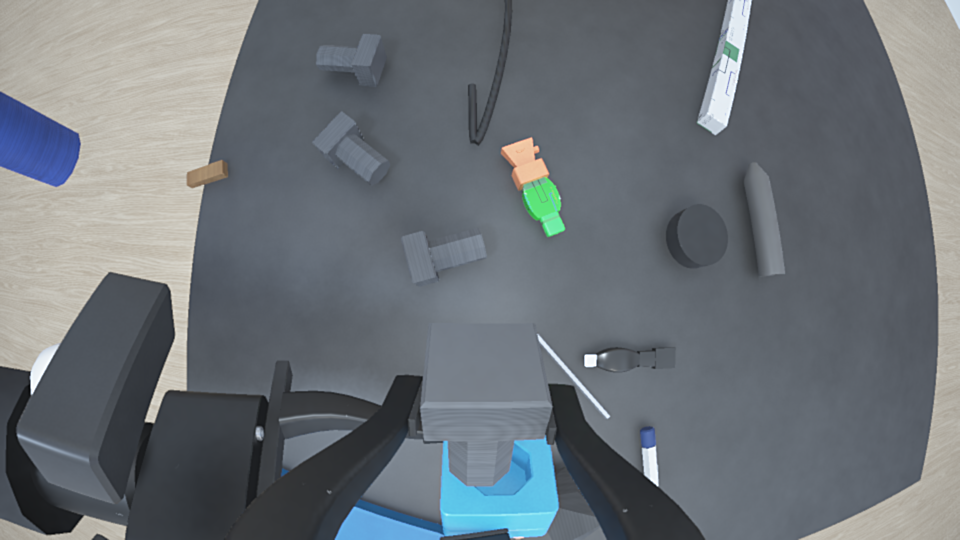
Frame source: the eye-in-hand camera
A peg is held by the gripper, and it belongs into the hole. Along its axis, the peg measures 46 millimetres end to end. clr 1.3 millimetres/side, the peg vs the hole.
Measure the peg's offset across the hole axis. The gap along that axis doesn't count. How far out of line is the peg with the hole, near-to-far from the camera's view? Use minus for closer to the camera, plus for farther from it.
-1.7 mm

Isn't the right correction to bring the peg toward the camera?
No

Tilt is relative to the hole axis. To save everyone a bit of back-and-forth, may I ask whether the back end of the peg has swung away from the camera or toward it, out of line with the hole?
Away

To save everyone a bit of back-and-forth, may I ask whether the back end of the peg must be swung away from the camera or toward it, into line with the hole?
Toward

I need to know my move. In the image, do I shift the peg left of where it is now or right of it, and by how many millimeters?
Right of it, 6.3 mm

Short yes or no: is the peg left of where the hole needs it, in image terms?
Yes
